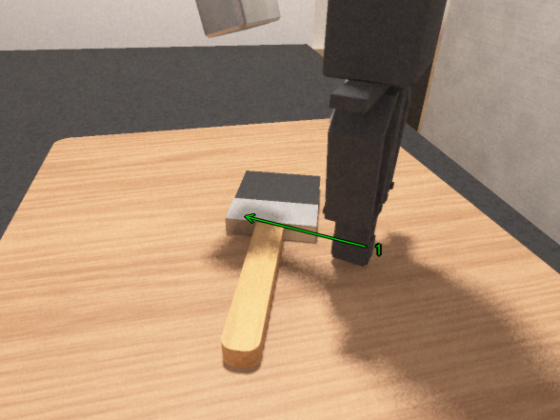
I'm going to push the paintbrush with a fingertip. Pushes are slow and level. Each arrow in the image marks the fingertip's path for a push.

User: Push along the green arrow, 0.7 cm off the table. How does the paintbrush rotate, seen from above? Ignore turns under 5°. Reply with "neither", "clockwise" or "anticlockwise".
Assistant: anticlockwise
